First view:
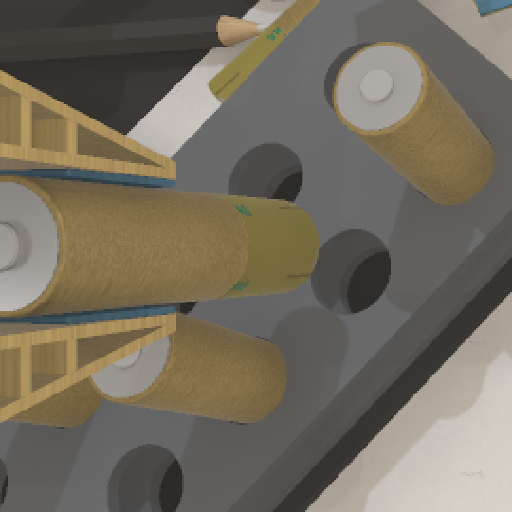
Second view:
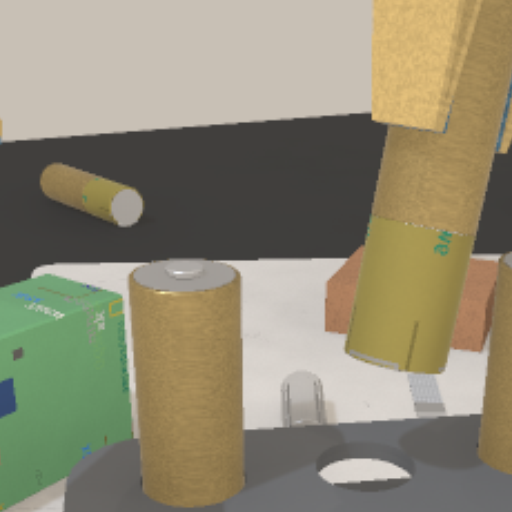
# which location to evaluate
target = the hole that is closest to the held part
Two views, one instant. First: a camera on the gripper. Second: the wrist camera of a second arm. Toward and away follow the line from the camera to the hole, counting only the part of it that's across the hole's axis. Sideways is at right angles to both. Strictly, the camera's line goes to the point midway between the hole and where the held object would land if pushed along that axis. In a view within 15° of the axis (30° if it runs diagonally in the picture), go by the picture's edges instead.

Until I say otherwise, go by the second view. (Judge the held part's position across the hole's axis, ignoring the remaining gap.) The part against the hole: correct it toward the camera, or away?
away
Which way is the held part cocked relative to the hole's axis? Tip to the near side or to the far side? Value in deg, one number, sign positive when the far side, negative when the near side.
-12.9
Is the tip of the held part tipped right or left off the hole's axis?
Left
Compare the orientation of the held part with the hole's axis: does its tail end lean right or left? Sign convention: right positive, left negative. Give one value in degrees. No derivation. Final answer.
8.6
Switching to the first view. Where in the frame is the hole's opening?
[350, 271]
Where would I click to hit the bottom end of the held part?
[277, 246]
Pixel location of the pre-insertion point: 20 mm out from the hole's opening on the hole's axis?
[305, 246]
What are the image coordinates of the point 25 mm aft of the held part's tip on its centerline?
[198, 246]
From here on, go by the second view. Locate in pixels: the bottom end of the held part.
[394, 361]
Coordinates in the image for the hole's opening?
[365, 465]
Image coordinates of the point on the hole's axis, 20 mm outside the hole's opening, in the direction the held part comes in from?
[370, 369]
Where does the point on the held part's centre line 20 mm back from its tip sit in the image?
[417, 249]
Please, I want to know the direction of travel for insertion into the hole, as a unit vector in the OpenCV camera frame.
[-0.04, 0.90, 0.43]
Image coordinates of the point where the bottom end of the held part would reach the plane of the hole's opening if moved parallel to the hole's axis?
[387, 471]
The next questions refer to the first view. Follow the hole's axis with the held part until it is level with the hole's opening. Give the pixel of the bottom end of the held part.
[331, 274]
